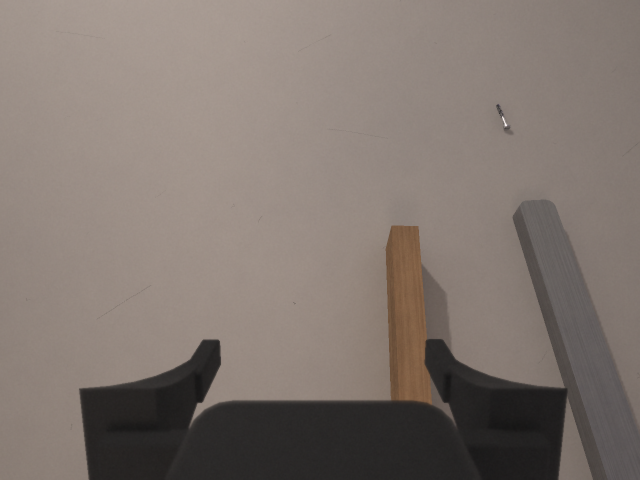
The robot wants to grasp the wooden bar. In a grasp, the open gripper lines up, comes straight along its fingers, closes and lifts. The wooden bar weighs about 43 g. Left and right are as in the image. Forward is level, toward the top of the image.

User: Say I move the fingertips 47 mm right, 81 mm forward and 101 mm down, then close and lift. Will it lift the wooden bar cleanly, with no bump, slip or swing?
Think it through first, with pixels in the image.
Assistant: Open fingertips: (344, 266) and (455, 266)
Their height above the table: 27 mm
Way in: clear.
The fingers overlap it by 8 mm from their tips.
Width at the pads: 16 mm
Once gripped, the pads press on it head-on.
Weight: about 43 g
Center of mass: (406, 340)
The pads can hold that.
Answer: Yes.

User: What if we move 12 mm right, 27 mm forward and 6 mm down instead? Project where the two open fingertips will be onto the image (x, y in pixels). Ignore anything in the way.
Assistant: (264, 283) and (446, 283)

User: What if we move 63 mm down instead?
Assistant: (247, 391) and (397, 391)
